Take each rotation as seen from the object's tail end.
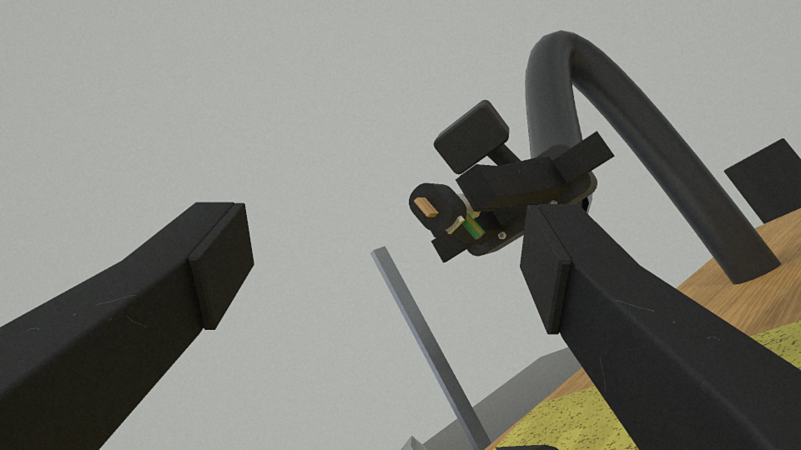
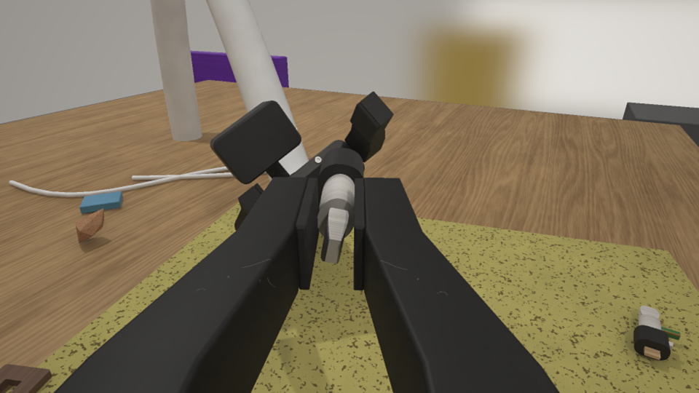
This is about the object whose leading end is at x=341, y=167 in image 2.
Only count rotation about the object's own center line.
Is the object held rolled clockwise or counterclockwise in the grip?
clockwise
